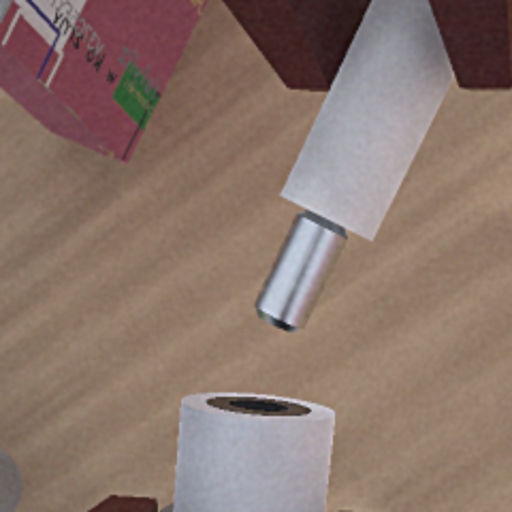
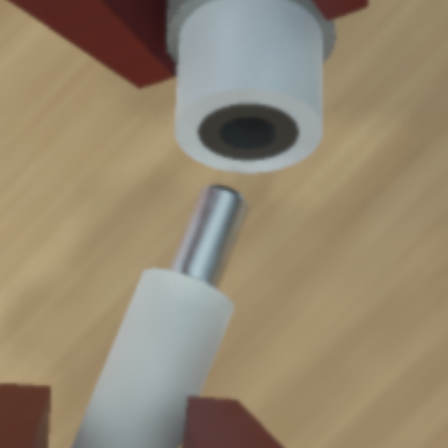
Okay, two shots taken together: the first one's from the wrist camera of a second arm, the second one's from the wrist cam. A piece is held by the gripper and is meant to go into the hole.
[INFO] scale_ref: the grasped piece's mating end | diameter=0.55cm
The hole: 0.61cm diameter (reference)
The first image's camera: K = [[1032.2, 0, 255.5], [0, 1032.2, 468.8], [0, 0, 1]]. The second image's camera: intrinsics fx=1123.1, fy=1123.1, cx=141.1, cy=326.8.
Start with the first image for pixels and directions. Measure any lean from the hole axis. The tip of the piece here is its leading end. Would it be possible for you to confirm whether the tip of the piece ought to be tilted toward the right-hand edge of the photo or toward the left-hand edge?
It ought to be tilted toward the right-hand edge.
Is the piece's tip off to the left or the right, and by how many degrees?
The left, 21°
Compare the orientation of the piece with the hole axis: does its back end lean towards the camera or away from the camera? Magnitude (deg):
towards, 2 degrees
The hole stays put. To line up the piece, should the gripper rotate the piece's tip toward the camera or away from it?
Rotate the tip 2° toward the camera.
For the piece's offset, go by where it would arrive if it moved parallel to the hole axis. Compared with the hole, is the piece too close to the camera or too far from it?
Too close
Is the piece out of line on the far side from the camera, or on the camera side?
On the camera side, 3 mm.
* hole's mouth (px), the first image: (258, 406)
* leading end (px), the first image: (275, 323)
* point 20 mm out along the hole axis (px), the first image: (277, 202)
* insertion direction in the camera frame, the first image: [-0.09, 0.97, 0.22]
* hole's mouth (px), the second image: (248, 133)
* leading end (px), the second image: (227, 194)
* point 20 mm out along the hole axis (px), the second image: (244, 303)
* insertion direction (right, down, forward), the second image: [0.06, -0.91, 0.41]
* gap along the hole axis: 9 mm
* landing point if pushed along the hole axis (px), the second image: (229, 123)
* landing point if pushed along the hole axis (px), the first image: (267, 411)
